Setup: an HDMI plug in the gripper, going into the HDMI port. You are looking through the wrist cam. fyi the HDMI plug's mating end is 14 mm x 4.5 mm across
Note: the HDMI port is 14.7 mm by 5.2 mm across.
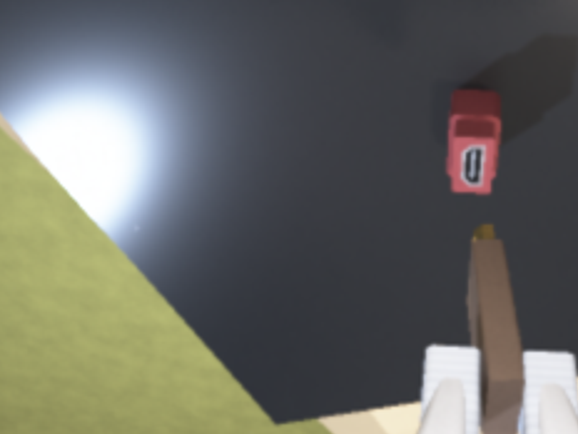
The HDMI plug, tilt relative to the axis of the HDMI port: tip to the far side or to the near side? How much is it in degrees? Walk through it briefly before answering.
If it were straight, the HDMI plug would be seen about 44° from end-on
It's seen about 40° from end-on
Its tail end leans 44 - 40 = 4° to the near side, so its tip points to the far side
Answer: far side, 4°
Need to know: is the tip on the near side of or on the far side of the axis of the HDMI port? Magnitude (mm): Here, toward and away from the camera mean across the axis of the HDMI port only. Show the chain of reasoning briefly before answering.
Tip at [481, 246], HDMI port at [472, 166]
Gap along the axis ≈ 57.9 mm
Pushed straight in, it lands at [483, 115]
Its miss has a component of 50.2 px to the near side
Scale that way ≈ 2.55 px/mm
Offset = 50.2 / 2.55 = 19.7 mm
Answer: near side, 19.7 mm
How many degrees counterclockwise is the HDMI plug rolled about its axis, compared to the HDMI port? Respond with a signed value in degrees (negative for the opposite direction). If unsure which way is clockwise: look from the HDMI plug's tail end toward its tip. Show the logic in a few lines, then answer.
Across its tip, its midline runs from [472, 246] to [490, 246]
Matched to the HDMI port, that would run from [472, 246] to [490, 246]
So it's rolled about 0°
Answer: 0
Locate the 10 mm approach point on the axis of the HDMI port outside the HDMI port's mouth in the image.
[472, 185]
